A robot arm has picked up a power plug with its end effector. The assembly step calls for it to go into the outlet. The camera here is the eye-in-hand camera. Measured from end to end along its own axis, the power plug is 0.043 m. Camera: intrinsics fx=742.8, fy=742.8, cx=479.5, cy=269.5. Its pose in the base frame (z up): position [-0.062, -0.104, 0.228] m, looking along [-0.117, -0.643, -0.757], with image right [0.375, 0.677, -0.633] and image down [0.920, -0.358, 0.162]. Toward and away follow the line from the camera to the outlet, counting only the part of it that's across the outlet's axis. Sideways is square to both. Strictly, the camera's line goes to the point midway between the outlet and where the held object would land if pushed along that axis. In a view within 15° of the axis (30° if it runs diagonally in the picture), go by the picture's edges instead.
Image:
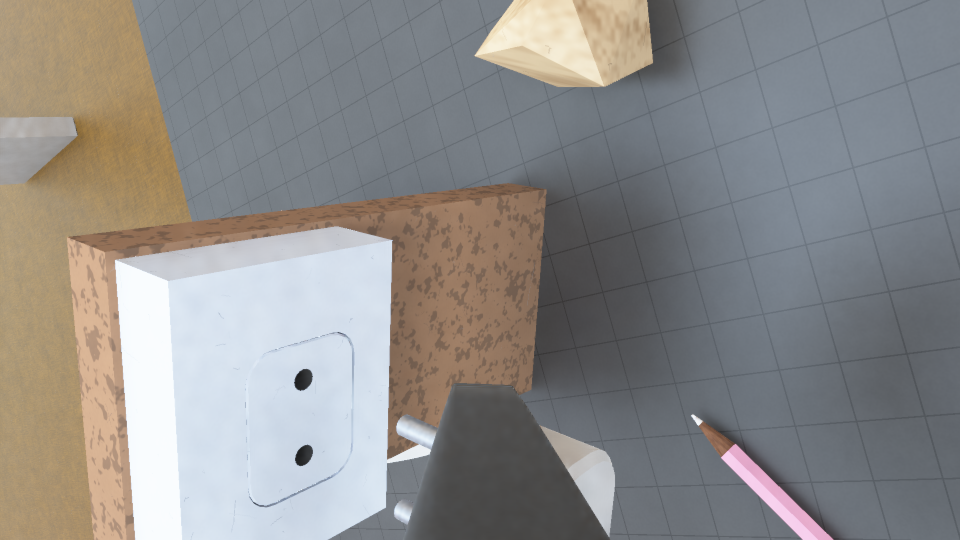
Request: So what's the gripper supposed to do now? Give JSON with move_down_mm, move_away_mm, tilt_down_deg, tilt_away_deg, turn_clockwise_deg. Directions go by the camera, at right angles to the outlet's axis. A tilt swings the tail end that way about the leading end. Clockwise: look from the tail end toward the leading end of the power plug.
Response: {"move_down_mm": 0.2, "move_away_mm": 0.1, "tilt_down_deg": 0, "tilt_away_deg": 0, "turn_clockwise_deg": 0}
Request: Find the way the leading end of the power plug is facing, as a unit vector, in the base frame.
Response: [-0.54, -0.84, 0.00]
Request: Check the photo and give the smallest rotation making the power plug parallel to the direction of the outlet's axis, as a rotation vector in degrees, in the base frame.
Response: [0, 0, 0]
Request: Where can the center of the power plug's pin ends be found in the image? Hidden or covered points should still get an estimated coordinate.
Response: (401, 466)
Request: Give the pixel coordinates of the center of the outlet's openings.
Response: (303, 418)
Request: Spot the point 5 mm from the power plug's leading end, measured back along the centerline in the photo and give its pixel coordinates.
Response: (418, 475)
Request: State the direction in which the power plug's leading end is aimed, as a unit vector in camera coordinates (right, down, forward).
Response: [-0.77, -0.20, 0.60]
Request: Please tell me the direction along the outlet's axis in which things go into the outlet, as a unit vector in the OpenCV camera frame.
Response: [-0.77, -0.20, 0.60]
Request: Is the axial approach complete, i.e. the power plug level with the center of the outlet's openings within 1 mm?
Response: no
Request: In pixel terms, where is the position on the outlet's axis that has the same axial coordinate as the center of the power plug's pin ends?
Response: (401, 467)
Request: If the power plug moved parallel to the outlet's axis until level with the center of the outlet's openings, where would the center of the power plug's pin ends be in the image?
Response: (303, 417)
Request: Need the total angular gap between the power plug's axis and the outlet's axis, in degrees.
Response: 0
